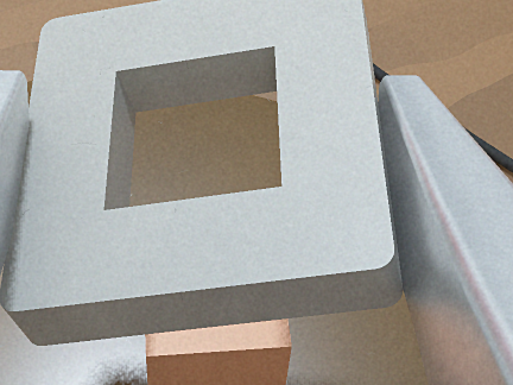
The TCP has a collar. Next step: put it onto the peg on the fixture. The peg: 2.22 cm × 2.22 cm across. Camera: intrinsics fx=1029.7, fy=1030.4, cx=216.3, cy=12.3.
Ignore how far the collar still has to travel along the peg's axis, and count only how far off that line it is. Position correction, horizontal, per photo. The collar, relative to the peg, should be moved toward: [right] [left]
Right

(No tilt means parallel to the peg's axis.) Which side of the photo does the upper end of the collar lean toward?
The left.

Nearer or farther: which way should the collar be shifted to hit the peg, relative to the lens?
Nearer

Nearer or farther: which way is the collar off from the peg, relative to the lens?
Farther

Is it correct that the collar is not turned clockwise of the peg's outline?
No

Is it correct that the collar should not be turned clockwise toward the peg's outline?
Yes
